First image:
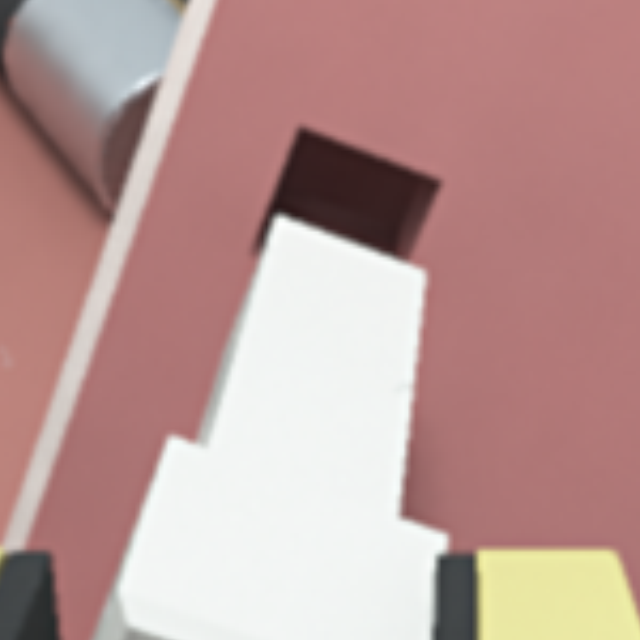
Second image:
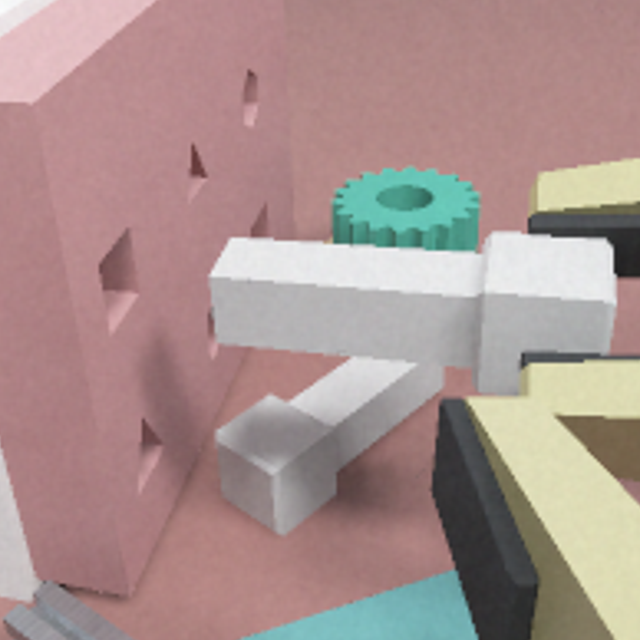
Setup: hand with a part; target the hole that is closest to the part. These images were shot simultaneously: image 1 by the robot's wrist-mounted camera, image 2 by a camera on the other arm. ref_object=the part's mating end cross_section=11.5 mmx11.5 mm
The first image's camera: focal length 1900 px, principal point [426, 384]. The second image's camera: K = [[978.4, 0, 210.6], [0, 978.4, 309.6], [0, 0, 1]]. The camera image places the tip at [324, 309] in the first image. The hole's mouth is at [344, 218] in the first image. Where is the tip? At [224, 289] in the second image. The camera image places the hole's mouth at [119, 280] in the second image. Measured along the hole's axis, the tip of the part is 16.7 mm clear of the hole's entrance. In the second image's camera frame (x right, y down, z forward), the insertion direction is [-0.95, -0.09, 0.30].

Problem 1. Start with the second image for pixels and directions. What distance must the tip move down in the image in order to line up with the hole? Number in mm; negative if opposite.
-0.1
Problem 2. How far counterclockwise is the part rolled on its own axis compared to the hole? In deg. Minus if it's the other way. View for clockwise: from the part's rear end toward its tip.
0
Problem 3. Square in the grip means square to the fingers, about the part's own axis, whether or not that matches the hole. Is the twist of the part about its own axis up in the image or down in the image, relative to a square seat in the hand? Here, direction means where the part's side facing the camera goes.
up
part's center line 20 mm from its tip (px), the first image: [295, 444]
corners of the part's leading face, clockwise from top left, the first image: [277, 215], [425, 271], [369, 399], [226, 346]
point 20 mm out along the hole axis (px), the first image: [320, 327]
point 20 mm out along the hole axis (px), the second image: [244, 290]
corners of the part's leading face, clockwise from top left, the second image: [231, 237], [237, 301], [216, 343], [209, 276]
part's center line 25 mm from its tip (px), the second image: [393, 303]
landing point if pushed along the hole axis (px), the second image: [120, 281]
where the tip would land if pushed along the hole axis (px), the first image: [344, 220]
